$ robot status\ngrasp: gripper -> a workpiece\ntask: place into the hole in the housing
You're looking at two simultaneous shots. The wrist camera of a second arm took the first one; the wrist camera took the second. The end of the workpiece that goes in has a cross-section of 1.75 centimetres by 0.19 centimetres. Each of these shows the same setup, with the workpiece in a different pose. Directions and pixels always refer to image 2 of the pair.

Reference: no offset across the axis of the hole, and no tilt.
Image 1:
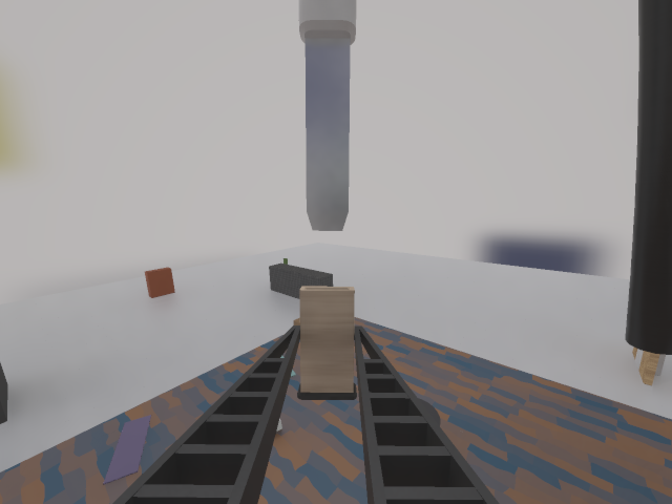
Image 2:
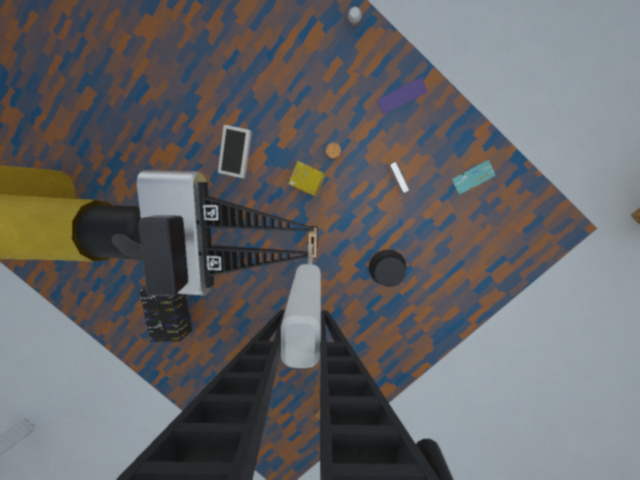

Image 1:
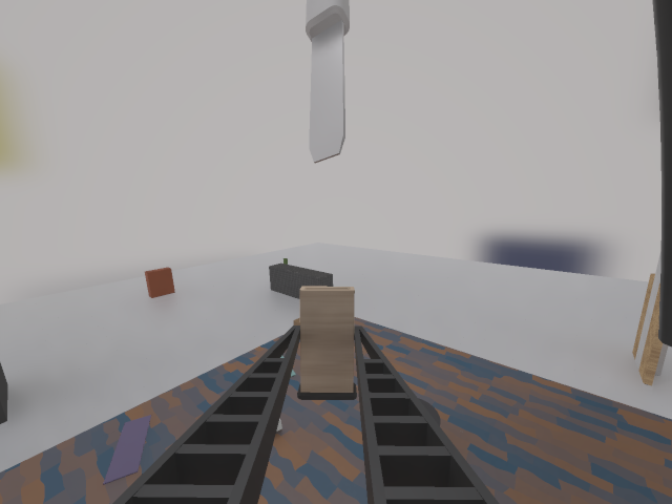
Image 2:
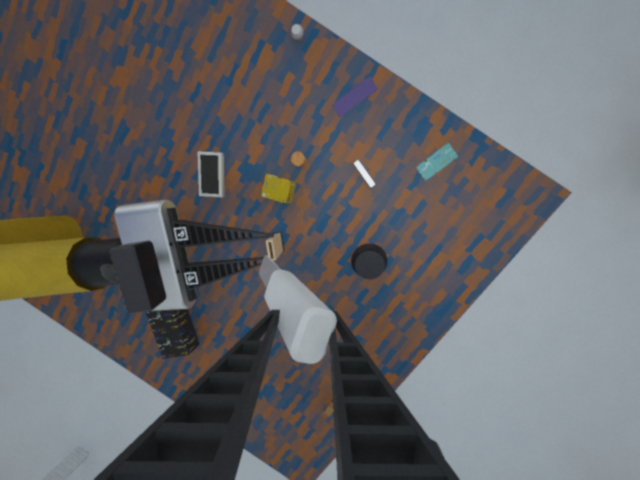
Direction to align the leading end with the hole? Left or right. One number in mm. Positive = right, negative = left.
-4.7
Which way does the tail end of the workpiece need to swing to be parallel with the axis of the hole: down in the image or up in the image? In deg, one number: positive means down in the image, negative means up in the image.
3
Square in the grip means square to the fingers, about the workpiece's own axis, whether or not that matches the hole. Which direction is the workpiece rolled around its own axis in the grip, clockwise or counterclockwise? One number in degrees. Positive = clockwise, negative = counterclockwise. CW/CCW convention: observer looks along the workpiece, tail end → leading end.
19
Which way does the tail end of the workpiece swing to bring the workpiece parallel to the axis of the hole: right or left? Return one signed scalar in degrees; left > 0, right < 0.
22
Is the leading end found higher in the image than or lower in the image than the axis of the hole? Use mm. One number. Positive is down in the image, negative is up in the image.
-1.2
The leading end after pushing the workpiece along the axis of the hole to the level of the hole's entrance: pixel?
(275, 249)
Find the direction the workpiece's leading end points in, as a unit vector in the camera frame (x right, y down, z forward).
[-0.36, -0.13, 0.92]

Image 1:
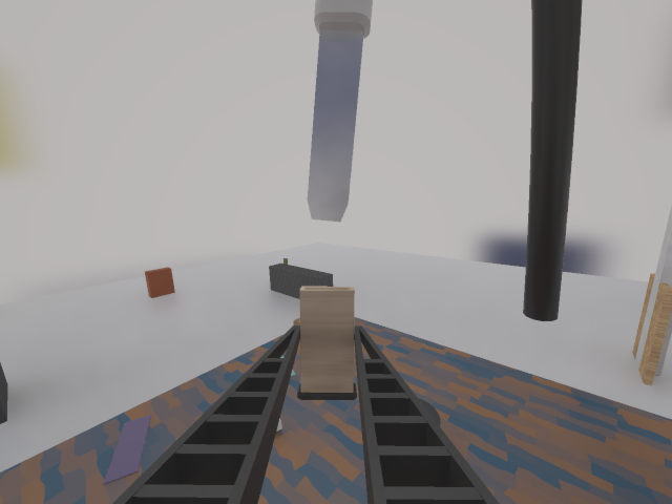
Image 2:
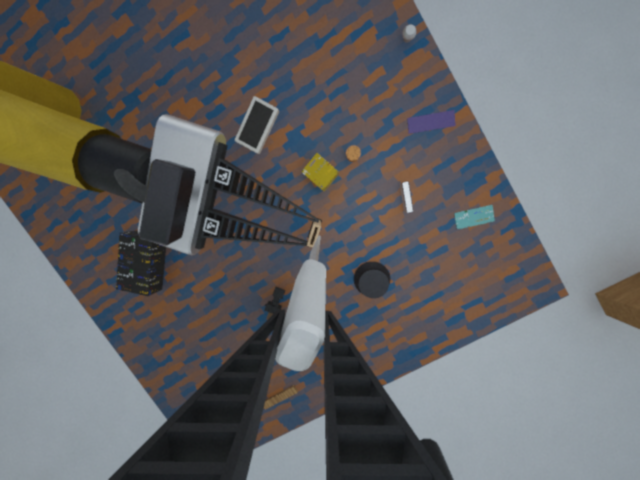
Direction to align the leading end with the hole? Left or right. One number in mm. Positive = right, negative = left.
-2.3
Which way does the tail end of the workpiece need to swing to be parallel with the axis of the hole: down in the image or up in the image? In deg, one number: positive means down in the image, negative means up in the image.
-4
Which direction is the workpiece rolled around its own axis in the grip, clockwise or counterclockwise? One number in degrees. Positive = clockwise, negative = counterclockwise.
23
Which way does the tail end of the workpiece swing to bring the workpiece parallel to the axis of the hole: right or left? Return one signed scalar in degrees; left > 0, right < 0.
-2
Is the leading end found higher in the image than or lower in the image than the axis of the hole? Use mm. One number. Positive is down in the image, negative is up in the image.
0.0
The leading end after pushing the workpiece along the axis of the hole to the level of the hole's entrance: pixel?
(316, 236)
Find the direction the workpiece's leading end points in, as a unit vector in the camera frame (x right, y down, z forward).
[0.02, -0.29, 0.96]

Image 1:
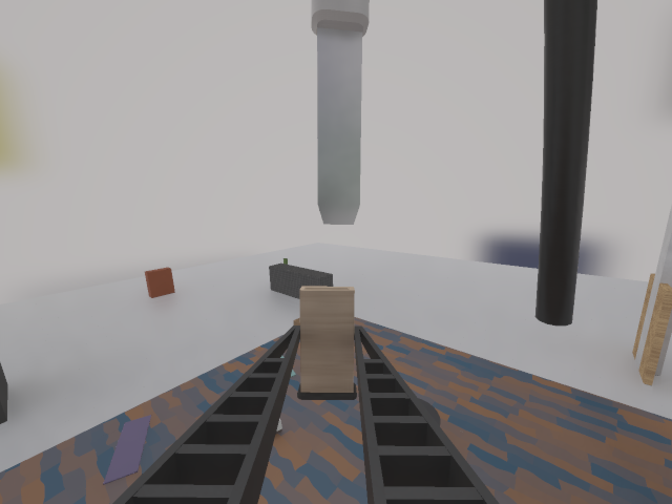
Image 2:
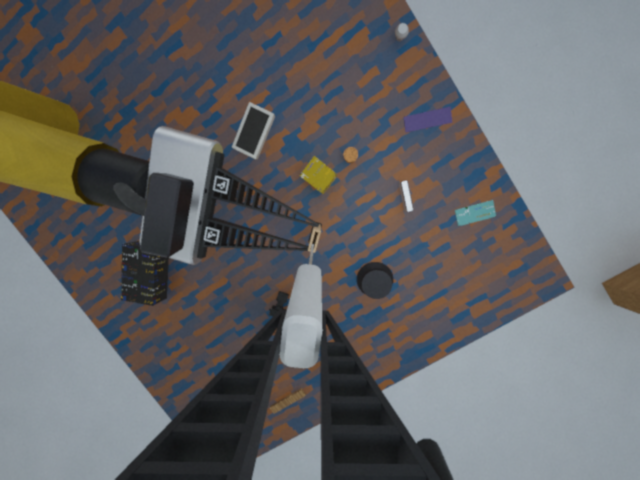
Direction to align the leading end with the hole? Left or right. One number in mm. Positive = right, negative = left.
1.8
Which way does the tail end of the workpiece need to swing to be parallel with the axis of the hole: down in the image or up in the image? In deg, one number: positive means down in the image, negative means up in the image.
0
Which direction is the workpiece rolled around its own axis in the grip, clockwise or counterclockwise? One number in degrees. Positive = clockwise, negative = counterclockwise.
6
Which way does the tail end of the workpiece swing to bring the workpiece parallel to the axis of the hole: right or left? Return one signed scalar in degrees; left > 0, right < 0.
0
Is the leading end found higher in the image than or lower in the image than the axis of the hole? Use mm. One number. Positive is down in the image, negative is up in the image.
4.3
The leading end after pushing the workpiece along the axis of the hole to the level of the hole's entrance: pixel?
(312, 245)
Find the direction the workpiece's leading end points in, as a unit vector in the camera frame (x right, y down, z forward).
[-0.01, -0.22, 0.98]
